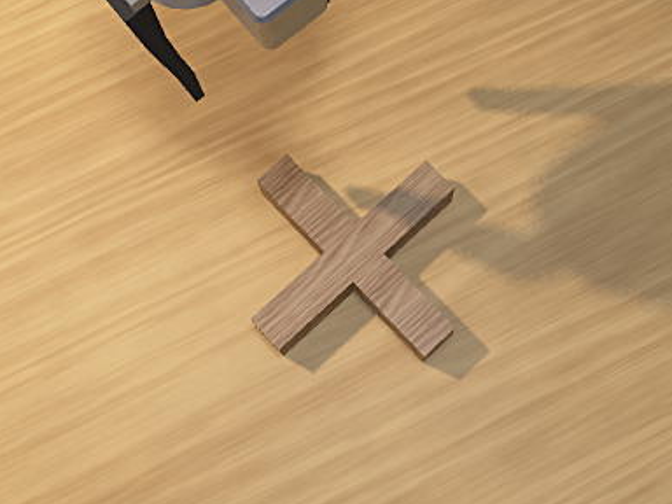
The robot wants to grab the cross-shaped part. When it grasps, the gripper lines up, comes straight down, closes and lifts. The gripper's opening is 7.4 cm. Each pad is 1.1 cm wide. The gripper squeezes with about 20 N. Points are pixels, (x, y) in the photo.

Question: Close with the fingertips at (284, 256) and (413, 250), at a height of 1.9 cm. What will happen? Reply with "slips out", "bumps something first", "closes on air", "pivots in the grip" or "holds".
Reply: holds
